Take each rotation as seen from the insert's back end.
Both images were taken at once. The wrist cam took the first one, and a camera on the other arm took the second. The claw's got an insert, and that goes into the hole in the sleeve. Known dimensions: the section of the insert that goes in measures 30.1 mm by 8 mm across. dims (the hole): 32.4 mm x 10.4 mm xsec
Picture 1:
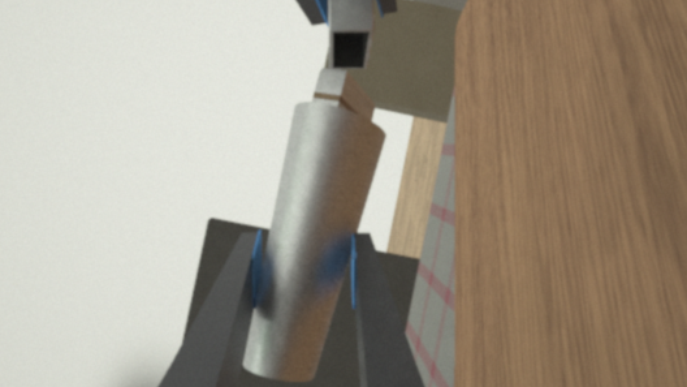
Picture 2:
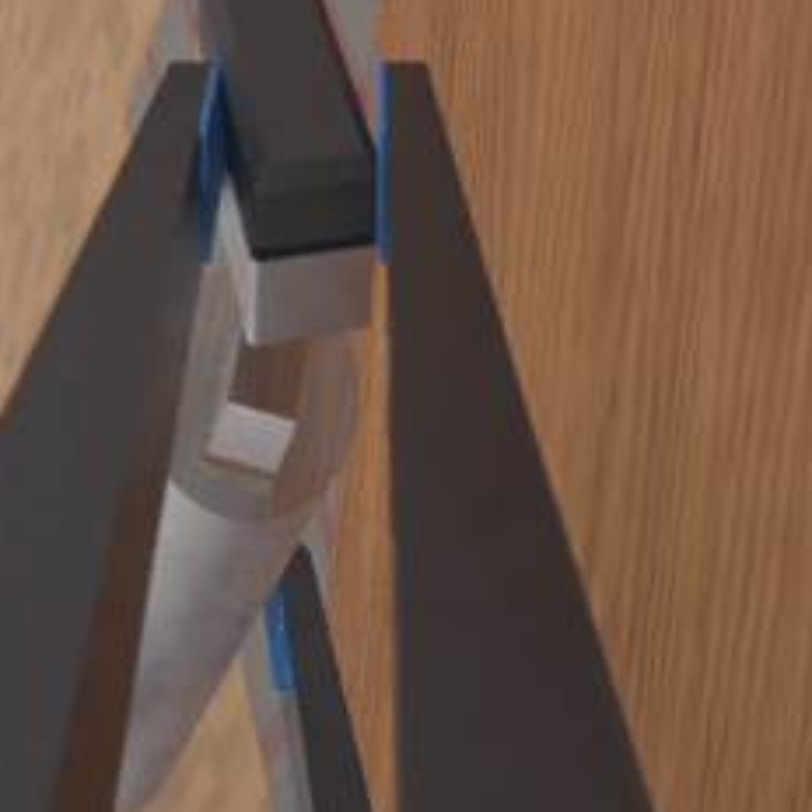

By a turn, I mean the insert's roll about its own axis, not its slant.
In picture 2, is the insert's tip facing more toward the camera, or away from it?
Toward
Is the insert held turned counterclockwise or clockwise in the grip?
Counterclockwise
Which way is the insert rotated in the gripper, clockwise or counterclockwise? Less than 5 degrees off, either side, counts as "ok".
Counterclockwise
